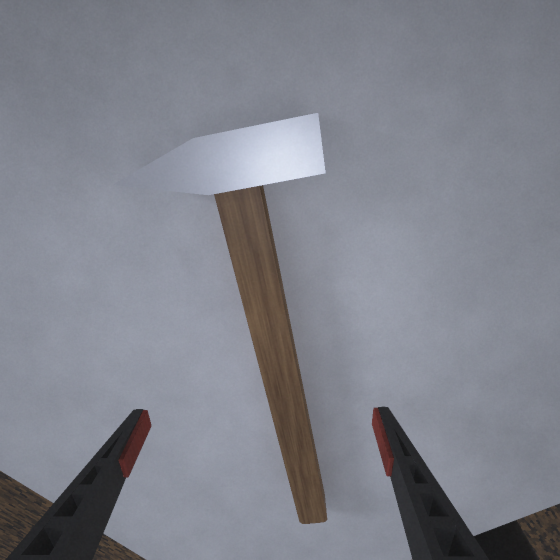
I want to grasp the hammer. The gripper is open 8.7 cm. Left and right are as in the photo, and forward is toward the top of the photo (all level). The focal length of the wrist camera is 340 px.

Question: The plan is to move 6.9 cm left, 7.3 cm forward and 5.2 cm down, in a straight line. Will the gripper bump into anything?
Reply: Yes.

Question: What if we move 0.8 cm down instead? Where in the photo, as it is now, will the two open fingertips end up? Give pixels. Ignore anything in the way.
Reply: (158, 401) and (368, 399)

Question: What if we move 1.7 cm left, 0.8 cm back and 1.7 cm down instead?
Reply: (130, 399) and (323, 397)
